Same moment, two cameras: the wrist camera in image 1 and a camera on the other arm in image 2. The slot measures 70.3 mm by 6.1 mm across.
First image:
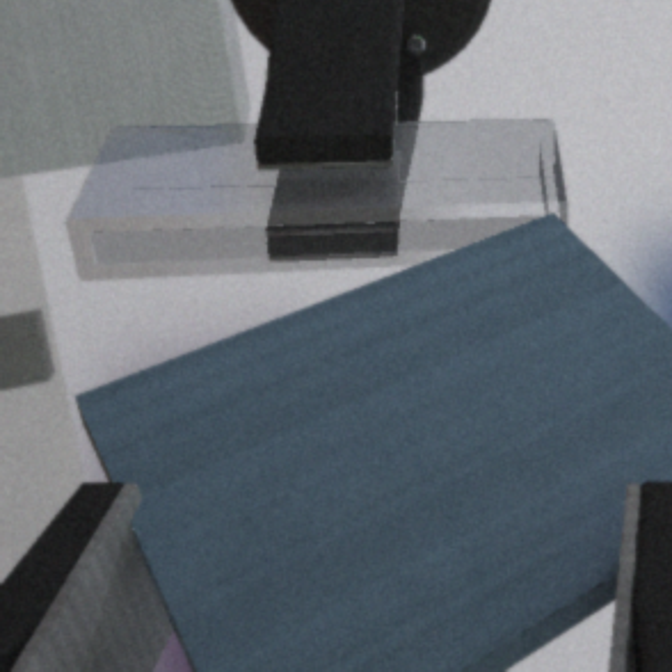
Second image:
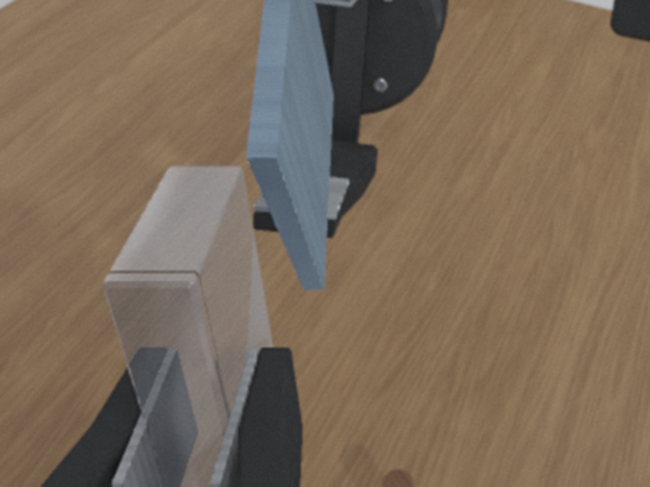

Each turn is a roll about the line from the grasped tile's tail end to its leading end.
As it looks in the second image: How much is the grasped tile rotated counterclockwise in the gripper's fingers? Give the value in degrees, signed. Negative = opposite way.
9

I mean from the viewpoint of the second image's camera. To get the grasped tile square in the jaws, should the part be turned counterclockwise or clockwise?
clockwise

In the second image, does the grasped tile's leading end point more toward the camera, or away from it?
toward

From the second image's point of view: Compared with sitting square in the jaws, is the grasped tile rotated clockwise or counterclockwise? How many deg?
counterclockwise, 9°

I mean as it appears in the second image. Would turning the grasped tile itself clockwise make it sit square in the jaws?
yes
